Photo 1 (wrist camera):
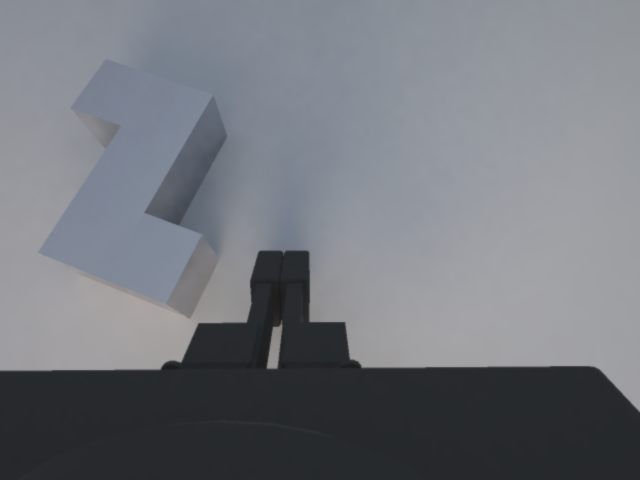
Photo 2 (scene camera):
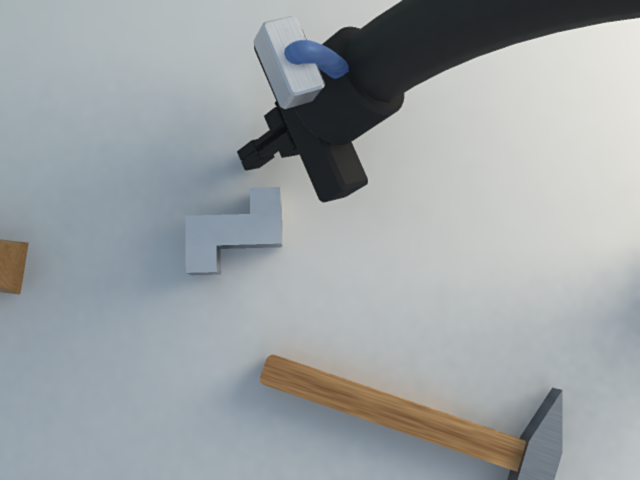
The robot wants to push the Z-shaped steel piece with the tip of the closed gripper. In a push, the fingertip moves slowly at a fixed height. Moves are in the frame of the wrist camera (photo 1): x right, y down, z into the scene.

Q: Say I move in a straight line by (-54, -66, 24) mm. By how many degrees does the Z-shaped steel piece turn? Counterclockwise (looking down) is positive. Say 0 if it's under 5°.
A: 28
